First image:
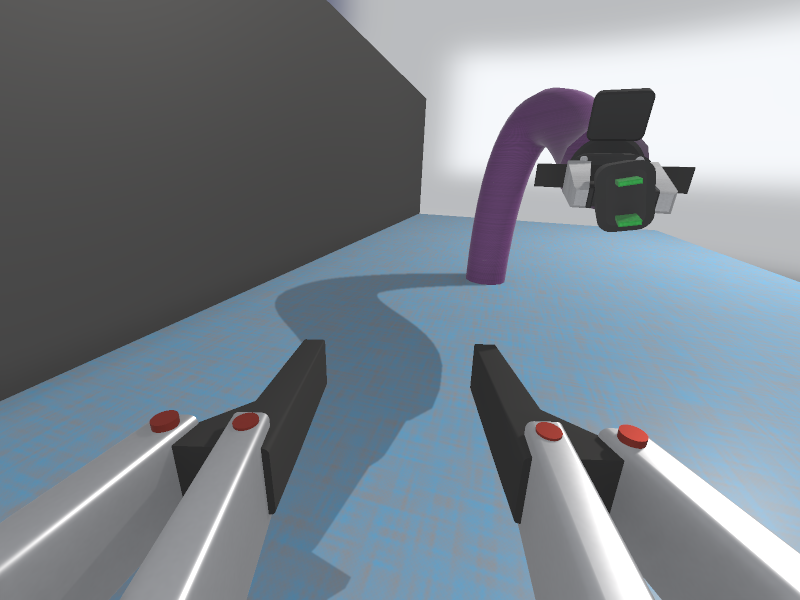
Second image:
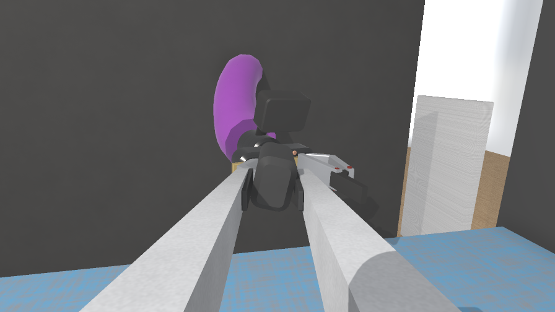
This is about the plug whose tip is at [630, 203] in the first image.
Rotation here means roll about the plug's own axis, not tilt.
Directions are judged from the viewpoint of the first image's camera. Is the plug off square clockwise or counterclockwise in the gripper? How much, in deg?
counterclockwise, 13 degrees
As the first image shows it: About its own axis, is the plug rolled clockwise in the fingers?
no
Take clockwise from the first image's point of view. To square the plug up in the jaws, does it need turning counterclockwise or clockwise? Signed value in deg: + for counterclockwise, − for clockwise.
-13
